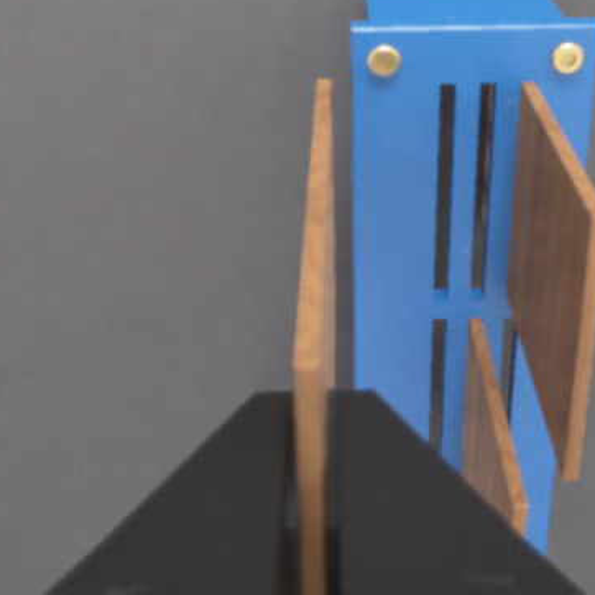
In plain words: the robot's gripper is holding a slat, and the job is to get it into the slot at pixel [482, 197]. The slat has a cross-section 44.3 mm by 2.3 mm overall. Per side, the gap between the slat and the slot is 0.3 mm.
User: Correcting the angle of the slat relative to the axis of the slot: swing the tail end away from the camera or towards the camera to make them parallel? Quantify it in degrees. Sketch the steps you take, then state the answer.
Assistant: If it were straight, the slat would be seen about 29° from end-on
It's seen about 27° from end-on
Its tail end leans 29 - 27 = 2° towards the camera, so its tip points away from the camera
Answer: away, 2°
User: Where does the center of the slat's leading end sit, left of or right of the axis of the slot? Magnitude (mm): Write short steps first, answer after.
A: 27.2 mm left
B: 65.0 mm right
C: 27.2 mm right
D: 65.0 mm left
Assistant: Tip at (326, 199), slot at (482, 197)
Gap along the axis ≈ 6.1 mm
Pushed straight in, it lands at (327, 182)
Its miss has a component of 150.8 px left
Scale that way ≈ 5.55 px/mm
Offset = 150.8 / 5.55 = 27.2 mm
Answer: A
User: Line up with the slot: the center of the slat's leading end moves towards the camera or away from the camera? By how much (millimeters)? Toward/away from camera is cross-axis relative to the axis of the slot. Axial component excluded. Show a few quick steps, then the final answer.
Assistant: Tip at (326, 199), slot at (482, 197)
Gap along the axis ≈ 6.1 mm
Pushed straight in, it lands at (327, 182)
Its miss has a component of 39.0 px towards the camera
Scale that way ≈ 4.87 px/mm
Offset = 39.0 / 4.87 = 8.0 mm
Answer: away, 8.0 mm
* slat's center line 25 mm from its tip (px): (323, 277)
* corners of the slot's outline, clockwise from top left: (480, 83), (496, 83), (484, 300), (469, 300)
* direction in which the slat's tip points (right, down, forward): [-0.01, -0.36, 0.93]
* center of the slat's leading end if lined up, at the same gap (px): (487, 214)
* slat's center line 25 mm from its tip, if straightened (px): (326, 282)
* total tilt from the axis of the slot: 2°
